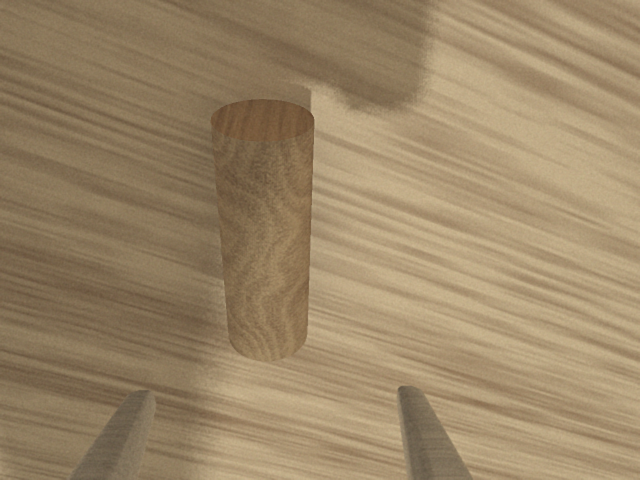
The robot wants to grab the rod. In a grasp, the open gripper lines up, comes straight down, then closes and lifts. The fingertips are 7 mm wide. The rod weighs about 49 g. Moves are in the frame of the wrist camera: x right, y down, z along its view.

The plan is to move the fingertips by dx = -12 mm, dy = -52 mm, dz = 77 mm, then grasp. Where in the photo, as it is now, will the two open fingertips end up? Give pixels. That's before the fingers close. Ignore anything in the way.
(187, 187) and (333, 184)

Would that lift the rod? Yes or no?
Yes

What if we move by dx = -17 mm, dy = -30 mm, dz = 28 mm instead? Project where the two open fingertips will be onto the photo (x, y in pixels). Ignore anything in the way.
(122, 252) and (318, 249)

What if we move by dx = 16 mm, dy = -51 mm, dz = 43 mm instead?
(255, 178) and (432, 175)
